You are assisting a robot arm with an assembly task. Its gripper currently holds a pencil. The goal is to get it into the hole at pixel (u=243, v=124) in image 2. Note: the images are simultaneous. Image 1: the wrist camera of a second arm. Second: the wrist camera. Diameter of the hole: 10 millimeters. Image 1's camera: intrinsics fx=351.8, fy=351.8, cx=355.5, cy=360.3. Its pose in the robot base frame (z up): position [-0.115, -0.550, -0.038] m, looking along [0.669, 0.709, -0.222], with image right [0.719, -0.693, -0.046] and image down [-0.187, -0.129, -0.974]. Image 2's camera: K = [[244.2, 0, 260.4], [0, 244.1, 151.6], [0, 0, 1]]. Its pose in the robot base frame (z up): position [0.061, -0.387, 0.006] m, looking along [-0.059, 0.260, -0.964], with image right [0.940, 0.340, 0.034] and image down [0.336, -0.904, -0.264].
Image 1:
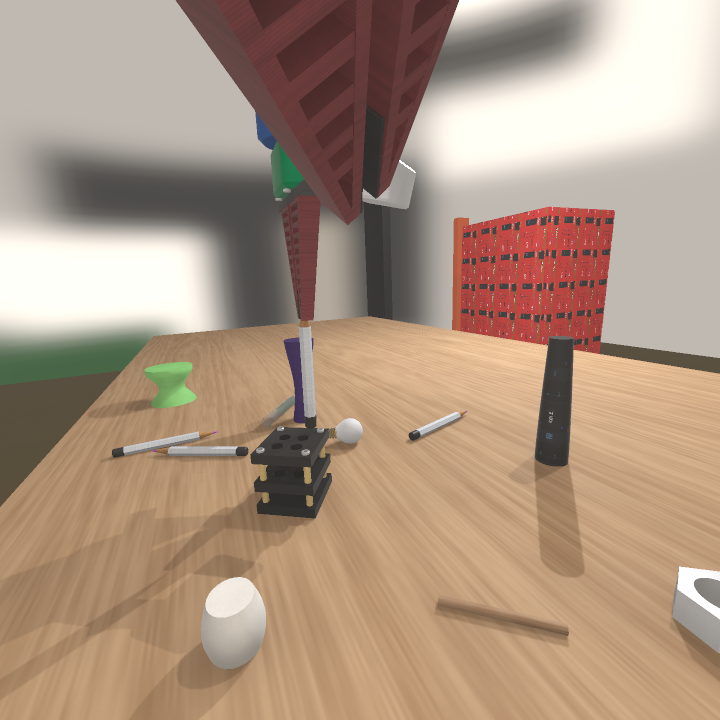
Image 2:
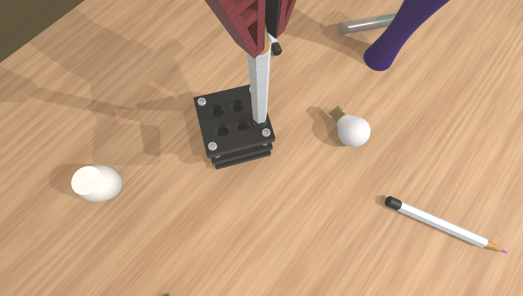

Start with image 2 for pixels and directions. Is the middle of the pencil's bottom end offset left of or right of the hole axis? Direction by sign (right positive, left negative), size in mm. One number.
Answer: +12
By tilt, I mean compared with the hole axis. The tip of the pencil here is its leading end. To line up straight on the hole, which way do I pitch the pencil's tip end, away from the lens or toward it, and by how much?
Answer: Toward the lens, 2°
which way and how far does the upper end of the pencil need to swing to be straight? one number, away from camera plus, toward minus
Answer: +2°
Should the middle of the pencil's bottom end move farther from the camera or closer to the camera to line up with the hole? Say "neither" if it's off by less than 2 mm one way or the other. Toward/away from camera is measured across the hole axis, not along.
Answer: neither
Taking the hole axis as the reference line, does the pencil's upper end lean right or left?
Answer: left
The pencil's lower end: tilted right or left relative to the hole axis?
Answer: right
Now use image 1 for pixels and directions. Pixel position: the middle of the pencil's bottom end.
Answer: (311, 426)
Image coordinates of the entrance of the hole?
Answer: (303, 438)
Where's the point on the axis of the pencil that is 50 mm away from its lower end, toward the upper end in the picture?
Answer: (307, 369)
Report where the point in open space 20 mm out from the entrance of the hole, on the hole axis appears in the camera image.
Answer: (301, 414)
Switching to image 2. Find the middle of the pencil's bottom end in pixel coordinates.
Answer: (260, 122)
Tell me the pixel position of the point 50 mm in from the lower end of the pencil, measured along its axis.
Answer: (259, 89)
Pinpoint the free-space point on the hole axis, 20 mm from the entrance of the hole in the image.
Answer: (242, 113)
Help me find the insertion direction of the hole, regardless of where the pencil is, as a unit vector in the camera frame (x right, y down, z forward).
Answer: [-0.03, 0.26, 0.96]
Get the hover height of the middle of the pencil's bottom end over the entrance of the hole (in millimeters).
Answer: 5 mm
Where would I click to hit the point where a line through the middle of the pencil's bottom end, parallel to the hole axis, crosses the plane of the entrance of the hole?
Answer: (259, 125)
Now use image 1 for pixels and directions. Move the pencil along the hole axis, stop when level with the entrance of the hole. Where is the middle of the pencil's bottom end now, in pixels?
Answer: (311, 432)
